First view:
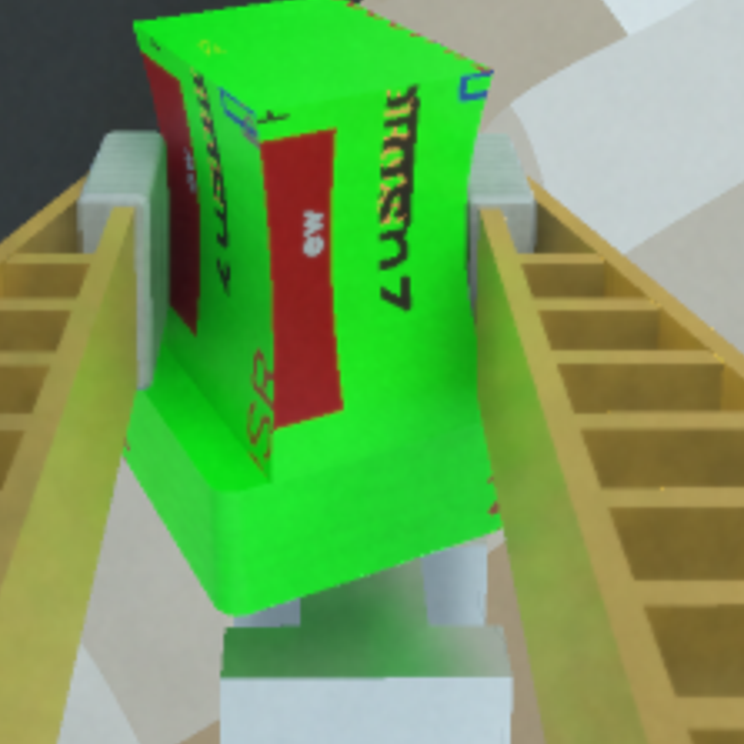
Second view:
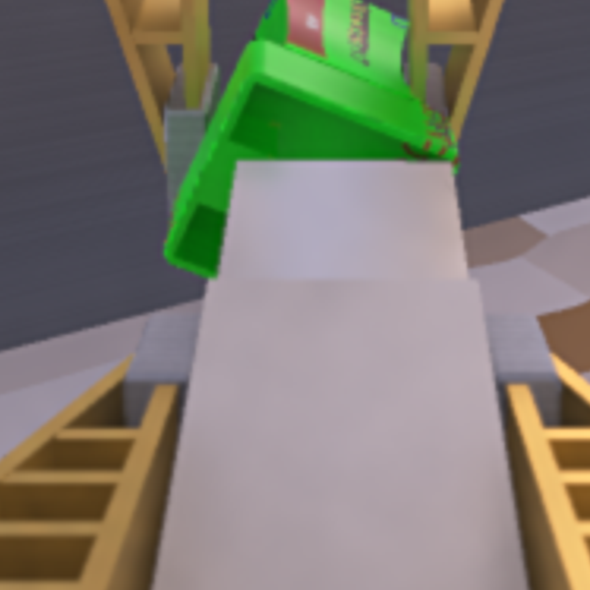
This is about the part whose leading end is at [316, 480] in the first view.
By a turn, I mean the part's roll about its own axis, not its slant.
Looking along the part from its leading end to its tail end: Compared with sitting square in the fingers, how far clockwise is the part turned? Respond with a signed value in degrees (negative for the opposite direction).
25
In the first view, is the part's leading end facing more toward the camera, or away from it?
Away
